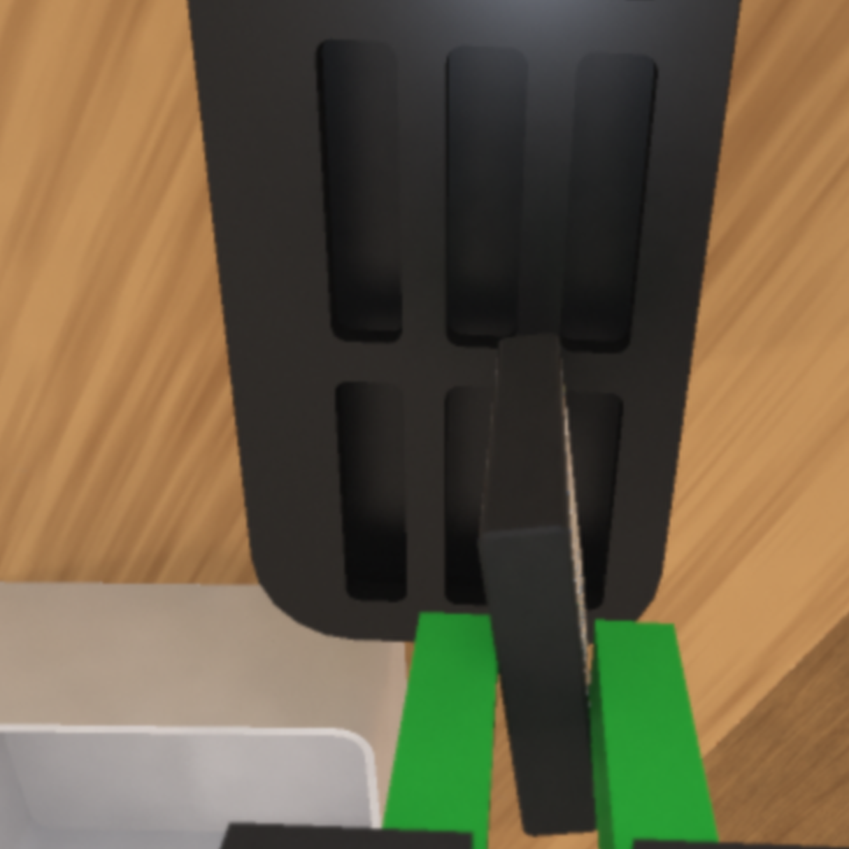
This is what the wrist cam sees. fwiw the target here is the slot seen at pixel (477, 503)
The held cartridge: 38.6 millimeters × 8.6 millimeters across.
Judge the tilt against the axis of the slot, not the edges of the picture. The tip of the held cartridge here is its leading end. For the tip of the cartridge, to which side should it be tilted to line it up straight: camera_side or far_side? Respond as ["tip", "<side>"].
["tip", "camera_side"]

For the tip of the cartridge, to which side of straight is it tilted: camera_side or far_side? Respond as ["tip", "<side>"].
["tip", "far_side"]

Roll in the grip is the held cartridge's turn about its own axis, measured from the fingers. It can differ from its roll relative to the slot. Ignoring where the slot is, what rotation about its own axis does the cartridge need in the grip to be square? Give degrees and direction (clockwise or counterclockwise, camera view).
9° clockwise

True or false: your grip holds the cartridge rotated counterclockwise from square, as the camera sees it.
True

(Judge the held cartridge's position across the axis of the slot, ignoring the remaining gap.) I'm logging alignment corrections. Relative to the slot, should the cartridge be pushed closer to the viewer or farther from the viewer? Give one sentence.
It should be pushed farther from the viewer.

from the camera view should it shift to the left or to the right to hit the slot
to the left

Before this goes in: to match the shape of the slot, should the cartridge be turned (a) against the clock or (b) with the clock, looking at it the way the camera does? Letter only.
b

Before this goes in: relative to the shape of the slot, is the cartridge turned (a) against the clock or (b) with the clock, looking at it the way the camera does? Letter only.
a

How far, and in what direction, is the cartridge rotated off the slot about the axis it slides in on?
9 degrees counterclockwise
